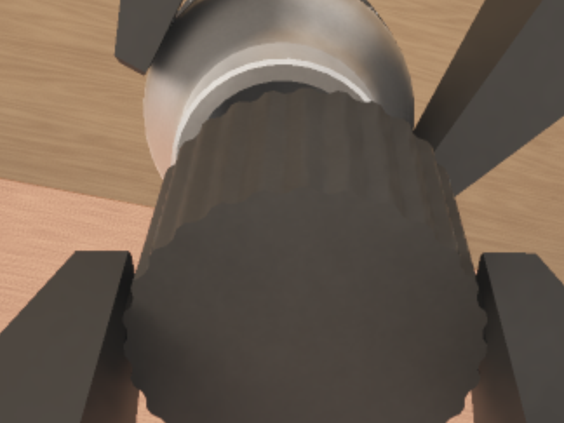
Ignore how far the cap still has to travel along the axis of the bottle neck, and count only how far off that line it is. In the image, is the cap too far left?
No
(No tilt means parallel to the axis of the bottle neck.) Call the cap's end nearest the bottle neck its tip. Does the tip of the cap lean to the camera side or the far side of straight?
It leans to the camera side, by 8.1°.
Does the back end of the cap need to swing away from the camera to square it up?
No
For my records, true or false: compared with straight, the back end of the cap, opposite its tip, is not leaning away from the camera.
False
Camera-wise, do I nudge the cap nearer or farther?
nearer
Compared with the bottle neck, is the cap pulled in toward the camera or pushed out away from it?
Pushed out
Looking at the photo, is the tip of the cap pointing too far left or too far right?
It's pointing too far right.
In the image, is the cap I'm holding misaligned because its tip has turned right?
Yes
